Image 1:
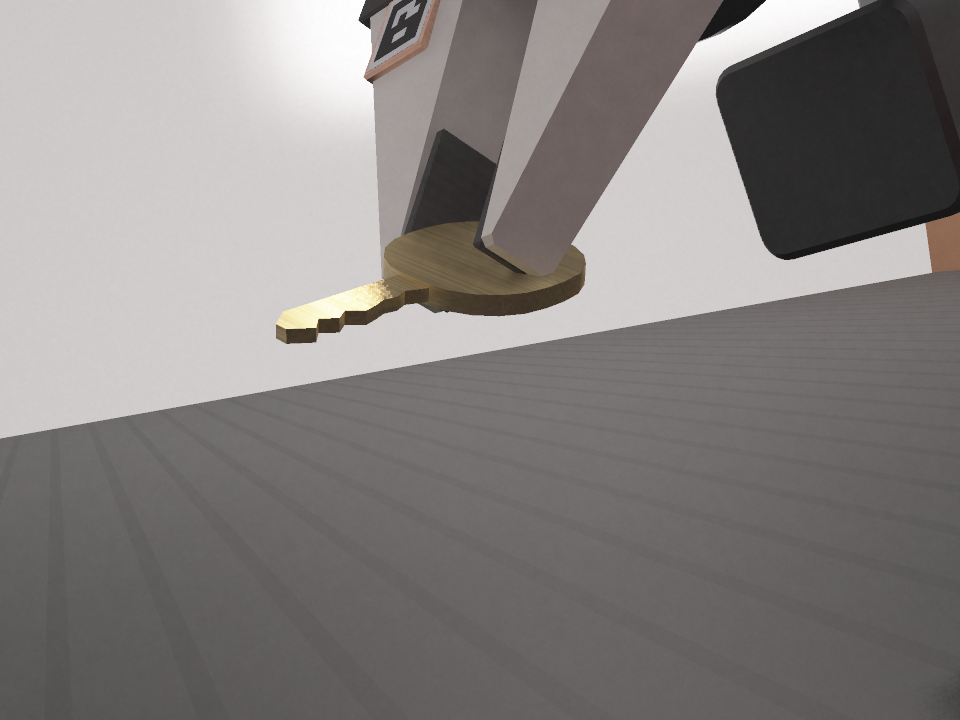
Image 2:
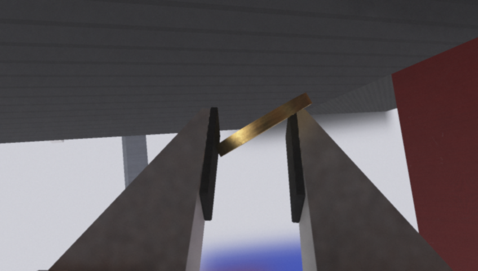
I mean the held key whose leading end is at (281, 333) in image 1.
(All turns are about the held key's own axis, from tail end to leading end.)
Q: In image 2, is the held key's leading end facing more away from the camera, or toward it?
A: away
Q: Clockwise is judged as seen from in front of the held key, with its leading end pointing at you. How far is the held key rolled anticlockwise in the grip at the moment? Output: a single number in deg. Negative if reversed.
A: -31.2
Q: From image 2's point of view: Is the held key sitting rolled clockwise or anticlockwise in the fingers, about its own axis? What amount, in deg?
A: anticlockwise, 31.2°
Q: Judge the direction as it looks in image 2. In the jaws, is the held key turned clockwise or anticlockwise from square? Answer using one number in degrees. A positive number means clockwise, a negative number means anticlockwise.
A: -31.2
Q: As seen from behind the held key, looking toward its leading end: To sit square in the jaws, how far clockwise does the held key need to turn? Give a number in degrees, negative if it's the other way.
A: 31.2
